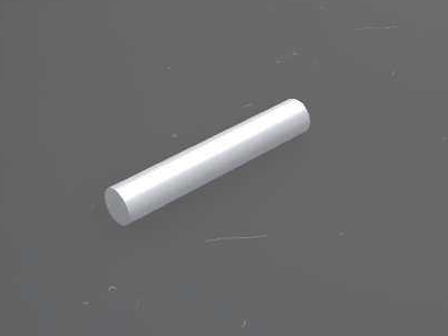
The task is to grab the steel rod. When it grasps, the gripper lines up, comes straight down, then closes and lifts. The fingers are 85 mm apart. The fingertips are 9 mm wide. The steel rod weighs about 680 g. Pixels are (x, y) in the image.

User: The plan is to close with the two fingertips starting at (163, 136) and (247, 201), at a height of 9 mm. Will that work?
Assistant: Yes
